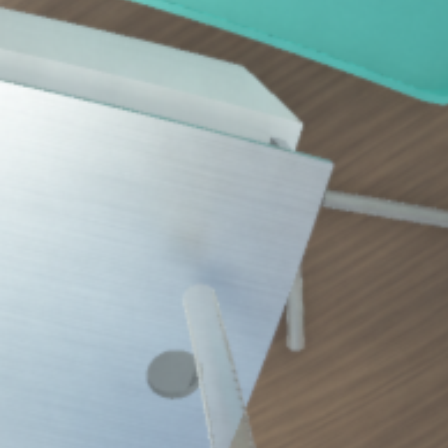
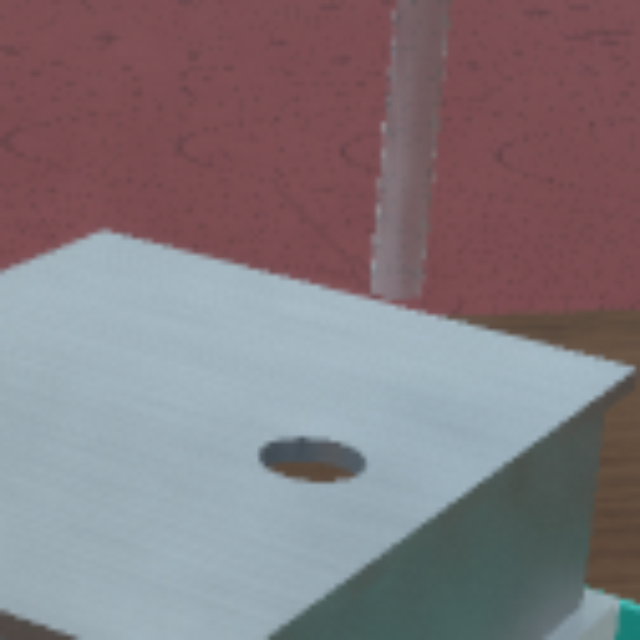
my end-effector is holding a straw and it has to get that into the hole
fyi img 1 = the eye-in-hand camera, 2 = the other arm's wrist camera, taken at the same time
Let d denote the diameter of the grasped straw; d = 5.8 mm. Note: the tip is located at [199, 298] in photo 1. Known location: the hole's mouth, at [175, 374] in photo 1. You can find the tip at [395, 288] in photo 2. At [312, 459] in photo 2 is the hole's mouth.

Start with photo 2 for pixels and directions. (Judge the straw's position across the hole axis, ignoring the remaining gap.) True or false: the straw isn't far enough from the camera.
False

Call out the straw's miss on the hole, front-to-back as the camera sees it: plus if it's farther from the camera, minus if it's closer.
+21.4 mm

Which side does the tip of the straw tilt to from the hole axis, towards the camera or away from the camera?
away

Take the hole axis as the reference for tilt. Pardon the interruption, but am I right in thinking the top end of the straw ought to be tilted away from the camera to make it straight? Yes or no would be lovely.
Yes

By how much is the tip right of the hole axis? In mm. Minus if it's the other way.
+7.3

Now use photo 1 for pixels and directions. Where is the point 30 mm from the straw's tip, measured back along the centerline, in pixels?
[224, 408]

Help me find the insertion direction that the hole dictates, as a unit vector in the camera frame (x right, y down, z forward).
[0.09, -0.36, 0.93]

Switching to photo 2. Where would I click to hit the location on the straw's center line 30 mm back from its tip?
[420, 33]

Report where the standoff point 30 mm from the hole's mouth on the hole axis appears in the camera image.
[335, 183]

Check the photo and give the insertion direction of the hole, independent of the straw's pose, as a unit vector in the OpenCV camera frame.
[-0.07, 0.96, 0.29]

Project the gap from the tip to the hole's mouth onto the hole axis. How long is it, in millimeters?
12.2 mm

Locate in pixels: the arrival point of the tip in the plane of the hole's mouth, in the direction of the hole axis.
[386, 391]

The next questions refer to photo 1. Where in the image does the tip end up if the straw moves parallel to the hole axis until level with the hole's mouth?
[192, 270]

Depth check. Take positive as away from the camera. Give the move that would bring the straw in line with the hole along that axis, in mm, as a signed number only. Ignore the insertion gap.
+21.4
